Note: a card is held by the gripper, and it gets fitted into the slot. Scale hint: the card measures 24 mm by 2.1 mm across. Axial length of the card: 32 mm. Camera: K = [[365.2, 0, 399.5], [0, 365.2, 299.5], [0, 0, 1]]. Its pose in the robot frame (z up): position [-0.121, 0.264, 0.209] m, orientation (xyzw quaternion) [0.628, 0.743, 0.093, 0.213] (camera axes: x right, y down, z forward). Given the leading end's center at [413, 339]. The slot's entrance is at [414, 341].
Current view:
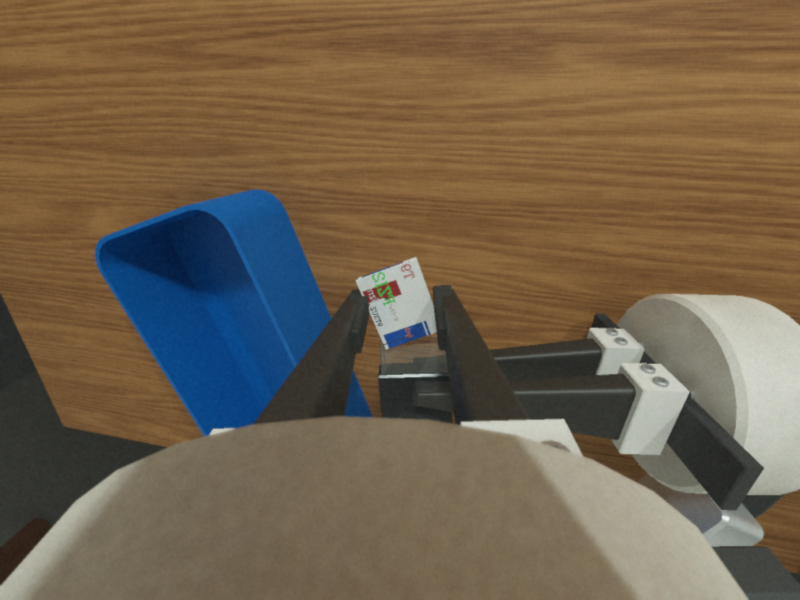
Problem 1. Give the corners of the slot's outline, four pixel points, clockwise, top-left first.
[383, 339], [444, 337], [445, 343], [382, 345]
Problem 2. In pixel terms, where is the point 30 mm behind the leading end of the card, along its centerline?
[387, 273]
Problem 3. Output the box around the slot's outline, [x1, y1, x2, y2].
[382, 337, 445, 345]
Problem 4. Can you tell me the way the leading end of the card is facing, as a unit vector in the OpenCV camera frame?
[0.34, 0.86, 0.39]
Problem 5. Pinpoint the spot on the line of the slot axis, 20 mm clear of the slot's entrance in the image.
[412, 298]
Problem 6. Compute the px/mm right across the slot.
2.4
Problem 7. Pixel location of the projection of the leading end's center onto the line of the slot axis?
[413, 333]
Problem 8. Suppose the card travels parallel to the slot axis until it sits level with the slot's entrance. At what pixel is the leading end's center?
[414, 347]
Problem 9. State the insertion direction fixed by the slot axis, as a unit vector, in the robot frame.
[0.99, 0.17, -0.04]
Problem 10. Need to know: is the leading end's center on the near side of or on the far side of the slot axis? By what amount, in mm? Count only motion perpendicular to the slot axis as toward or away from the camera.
Near side, 4.4 mm
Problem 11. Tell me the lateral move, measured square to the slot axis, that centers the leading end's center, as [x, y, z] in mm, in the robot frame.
[0.0, -0.8, -4.3]
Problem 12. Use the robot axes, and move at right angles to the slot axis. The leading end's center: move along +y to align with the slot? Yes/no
No
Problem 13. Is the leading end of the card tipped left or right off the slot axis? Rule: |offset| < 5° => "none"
Right
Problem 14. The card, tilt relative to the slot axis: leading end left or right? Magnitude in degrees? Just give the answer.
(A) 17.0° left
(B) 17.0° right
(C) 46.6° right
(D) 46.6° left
B
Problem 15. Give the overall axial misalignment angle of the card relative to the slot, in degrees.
17.1°
